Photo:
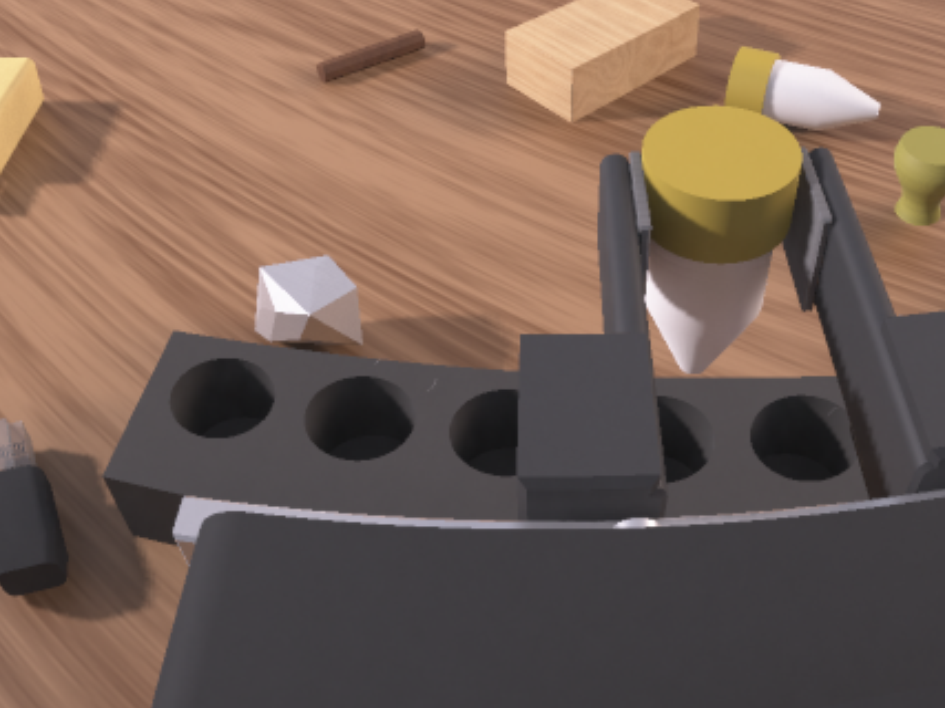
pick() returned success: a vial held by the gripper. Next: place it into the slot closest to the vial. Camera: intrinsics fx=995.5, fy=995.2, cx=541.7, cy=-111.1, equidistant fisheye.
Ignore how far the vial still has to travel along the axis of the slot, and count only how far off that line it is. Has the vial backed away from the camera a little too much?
No
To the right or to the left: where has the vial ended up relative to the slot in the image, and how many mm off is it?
To the right, 4.5 mm
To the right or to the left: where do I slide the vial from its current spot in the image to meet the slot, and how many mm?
To the left, 4.5 mm
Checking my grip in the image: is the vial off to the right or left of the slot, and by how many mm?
Right, 4.5 mm
